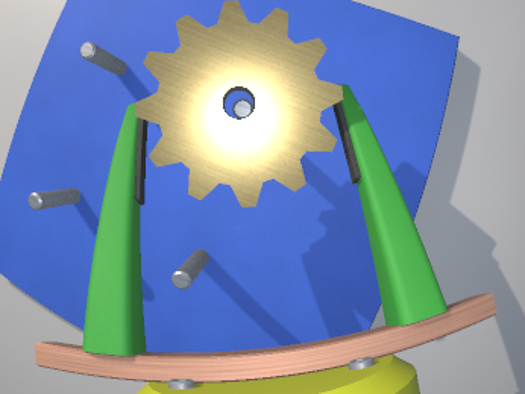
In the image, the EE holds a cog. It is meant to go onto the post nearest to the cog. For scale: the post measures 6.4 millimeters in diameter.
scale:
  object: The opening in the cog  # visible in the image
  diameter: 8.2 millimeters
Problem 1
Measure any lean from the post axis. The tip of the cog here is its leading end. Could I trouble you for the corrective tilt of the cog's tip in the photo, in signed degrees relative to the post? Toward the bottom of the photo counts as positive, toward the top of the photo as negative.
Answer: +5°
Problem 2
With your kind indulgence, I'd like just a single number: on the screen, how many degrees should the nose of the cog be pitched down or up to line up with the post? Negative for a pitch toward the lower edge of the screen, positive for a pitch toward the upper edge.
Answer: -5°
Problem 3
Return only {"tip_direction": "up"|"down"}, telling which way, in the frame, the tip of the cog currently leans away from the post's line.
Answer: {"tip_direction": "up"}
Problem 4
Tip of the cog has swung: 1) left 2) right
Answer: 1
